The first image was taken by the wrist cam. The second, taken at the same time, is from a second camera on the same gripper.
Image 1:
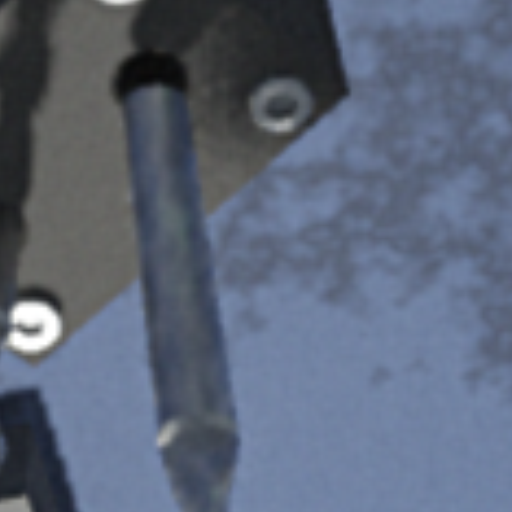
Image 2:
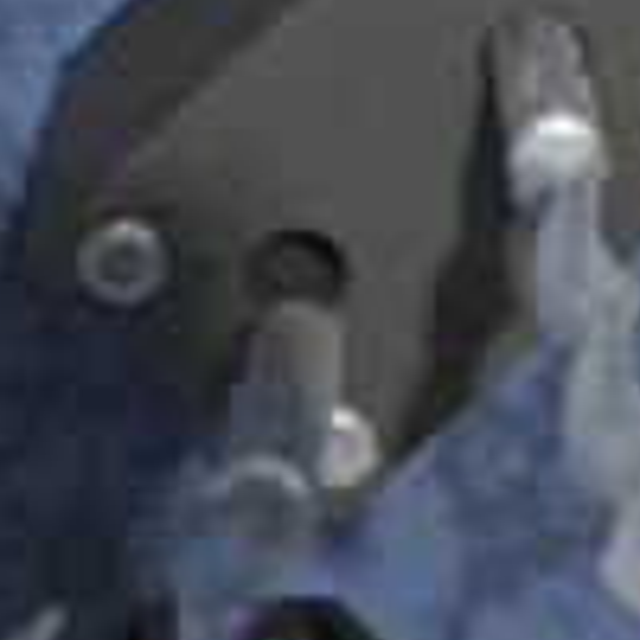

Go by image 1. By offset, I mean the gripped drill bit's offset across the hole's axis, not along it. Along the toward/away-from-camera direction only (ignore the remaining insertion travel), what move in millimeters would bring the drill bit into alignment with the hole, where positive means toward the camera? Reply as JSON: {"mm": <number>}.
{"mm": -1.7}

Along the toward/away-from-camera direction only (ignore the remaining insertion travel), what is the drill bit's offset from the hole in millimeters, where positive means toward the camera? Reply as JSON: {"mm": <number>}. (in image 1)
{"mm": 1.7}

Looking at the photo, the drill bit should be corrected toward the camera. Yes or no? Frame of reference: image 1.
No

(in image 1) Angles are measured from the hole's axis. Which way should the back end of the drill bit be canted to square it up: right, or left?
It should be canted left.

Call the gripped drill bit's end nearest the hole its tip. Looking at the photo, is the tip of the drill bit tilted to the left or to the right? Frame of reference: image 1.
To the left.

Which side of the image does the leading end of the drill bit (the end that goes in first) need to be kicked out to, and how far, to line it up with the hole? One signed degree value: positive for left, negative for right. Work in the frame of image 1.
-4°

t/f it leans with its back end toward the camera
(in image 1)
false
